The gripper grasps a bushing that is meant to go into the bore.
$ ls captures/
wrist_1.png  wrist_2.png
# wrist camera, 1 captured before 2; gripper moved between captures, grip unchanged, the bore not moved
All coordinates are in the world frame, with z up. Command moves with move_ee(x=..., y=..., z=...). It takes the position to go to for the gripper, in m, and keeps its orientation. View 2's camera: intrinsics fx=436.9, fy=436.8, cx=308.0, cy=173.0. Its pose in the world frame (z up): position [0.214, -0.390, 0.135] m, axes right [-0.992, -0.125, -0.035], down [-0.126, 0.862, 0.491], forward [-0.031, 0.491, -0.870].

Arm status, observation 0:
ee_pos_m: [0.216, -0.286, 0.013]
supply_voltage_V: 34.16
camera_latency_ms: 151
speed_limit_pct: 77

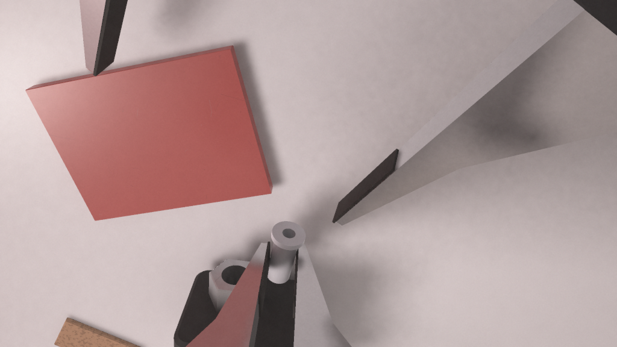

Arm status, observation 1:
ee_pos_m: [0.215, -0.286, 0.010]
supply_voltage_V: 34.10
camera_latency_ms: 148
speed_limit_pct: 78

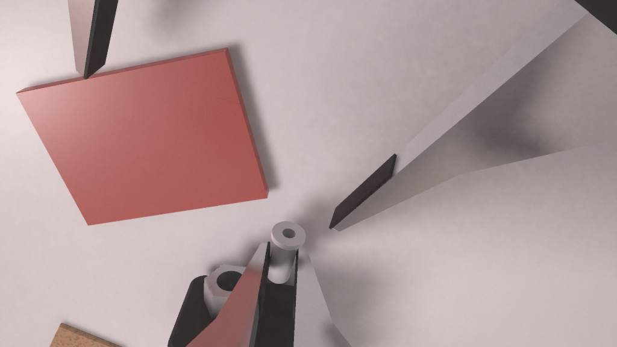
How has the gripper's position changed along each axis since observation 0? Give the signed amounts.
[-0.001, 0.000, -0.003]
